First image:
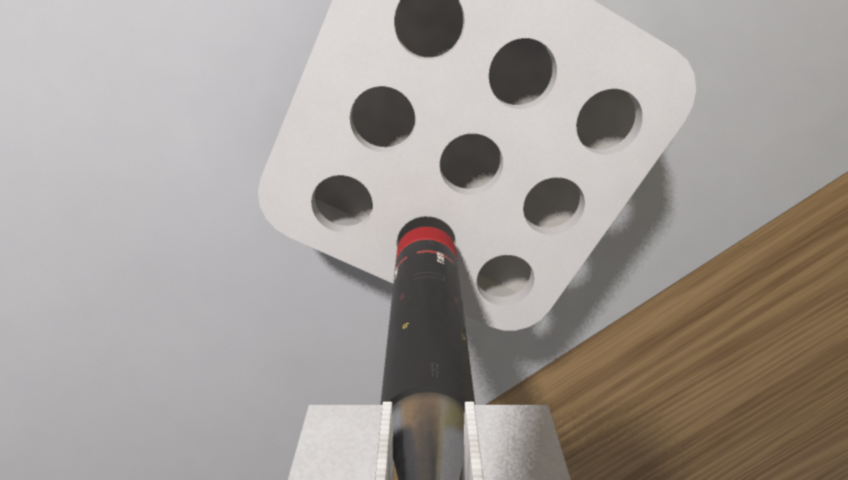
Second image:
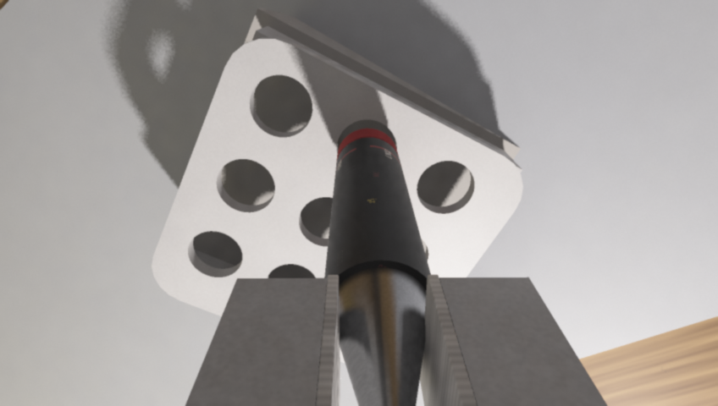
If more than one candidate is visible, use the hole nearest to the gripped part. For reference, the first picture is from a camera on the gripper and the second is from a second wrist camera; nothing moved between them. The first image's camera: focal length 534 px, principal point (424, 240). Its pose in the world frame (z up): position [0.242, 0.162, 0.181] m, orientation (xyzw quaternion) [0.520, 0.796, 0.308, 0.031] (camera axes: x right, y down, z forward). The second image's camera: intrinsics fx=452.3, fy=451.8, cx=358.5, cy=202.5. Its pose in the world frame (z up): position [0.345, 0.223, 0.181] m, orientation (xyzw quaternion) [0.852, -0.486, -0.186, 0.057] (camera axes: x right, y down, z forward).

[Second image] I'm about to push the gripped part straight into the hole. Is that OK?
Yes. It's lined up and straight, so push it straight in.
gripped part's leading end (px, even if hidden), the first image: (426, 252)
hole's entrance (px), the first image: (426, 243)
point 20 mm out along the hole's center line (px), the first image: (426, 273)
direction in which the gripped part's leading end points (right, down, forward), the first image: [0.00, -0.42, 0.91]
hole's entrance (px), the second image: (366, 149)
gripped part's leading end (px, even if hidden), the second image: (367, 156)
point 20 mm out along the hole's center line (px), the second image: (368, 171)
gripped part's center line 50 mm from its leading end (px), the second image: (373, 237)
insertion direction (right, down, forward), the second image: [-0.01, -0.42, 0.91]
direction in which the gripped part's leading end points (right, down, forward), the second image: [-0.01, -0.42, 0.91]
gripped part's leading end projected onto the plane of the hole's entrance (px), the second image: (366, 149)
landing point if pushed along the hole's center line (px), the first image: (426, 243)
